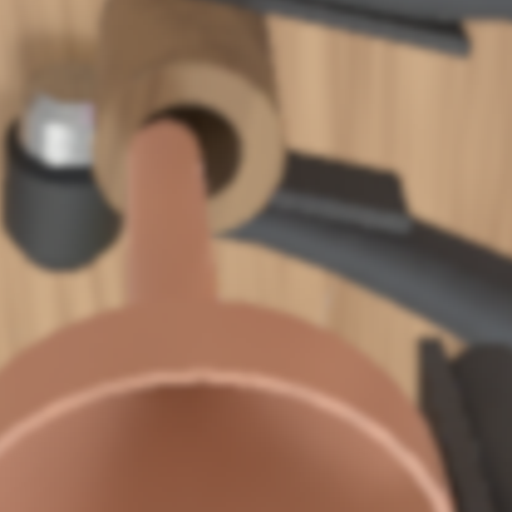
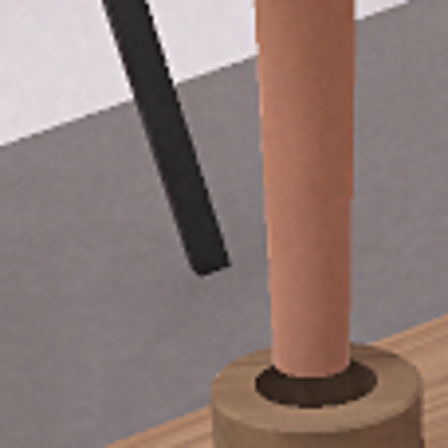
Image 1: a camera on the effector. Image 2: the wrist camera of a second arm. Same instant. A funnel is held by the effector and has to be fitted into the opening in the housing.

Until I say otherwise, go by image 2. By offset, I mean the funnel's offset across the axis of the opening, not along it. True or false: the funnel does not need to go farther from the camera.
True

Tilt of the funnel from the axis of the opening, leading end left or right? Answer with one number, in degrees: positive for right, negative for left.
-1
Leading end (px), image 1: (163, 154)
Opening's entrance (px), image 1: (188, 153)
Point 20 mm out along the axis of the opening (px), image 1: (191, 244)
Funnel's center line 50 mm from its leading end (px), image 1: (180, 410)
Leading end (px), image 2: (312, 361)
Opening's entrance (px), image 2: (315, 381)
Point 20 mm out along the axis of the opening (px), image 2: (307, 178)
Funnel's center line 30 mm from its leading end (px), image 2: (306, 49)
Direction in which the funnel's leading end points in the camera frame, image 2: [0.02, 0.87, 0.49]
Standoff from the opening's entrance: 1 mm
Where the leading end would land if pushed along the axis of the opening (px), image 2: (312, 370)
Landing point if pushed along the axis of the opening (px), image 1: (163, 150)
